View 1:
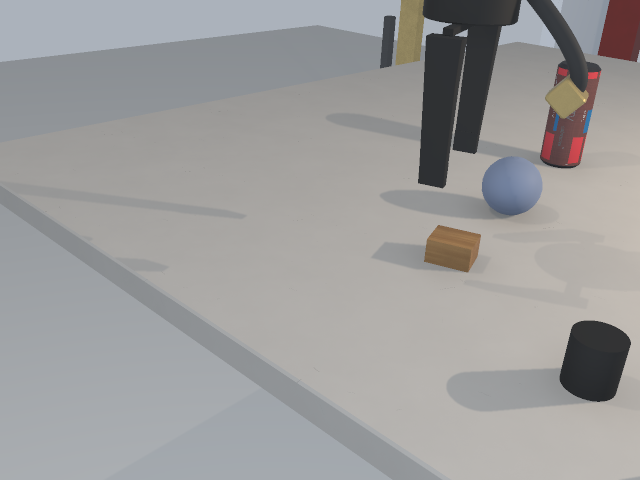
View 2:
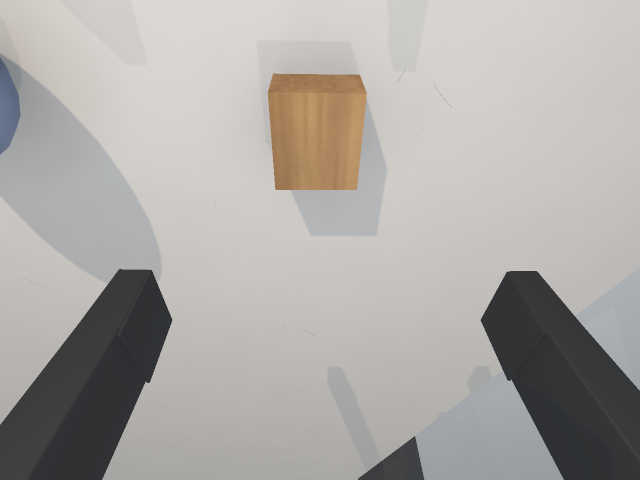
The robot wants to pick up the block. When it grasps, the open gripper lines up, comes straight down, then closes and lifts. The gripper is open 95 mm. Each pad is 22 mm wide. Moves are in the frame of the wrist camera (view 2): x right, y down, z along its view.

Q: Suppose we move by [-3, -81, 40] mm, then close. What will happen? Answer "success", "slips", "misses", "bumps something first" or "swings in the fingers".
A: success

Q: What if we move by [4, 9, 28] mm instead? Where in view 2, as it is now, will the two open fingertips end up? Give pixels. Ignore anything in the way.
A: [210, 308] and [466, 308]

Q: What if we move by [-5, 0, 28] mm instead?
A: [183, 283] and [440, 284]

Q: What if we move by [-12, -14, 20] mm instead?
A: [154, 245] and [430, 247]
